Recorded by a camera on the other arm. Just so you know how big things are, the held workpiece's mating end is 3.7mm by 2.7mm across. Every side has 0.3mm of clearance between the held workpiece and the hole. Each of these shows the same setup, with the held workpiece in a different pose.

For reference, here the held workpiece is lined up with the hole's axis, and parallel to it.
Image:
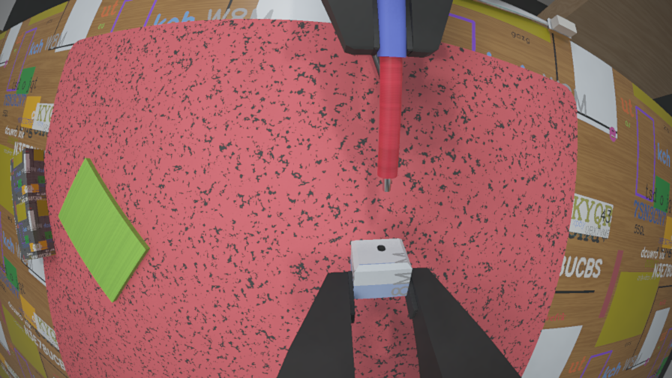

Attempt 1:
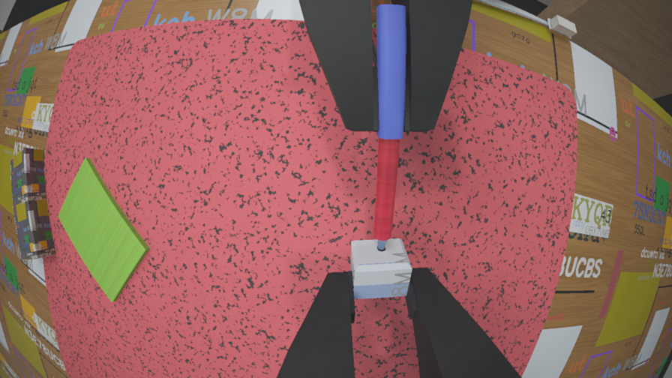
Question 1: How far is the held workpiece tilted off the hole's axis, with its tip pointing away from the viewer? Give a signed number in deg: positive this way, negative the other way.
0
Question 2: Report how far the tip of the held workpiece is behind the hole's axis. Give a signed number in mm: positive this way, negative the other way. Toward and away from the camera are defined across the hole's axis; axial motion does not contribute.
0
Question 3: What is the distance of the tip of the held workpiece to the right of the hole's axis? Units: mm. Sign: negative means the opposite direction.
0
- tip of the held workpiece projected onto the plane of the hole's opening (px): (381, 247)
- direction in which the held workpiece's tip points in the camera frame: [0.02, 0.91, 0.42]

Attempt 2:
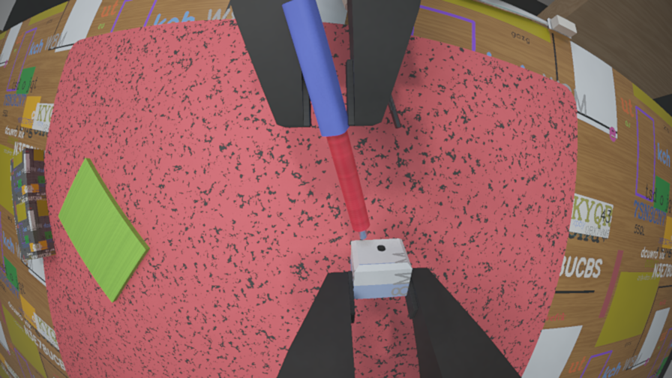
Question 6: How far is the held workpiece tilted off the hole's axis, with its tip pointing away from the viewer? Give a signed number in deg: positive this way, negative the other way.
8
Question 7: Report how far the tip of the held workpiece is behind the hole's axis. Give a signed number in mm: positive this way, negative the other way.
1
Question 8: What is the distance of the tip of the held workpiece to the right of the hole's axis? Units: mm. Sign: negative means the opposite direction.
-7
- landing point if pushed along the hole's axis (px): (363, 244)
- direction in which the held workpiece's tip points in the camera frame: [0.26, 0.84, 0.48]
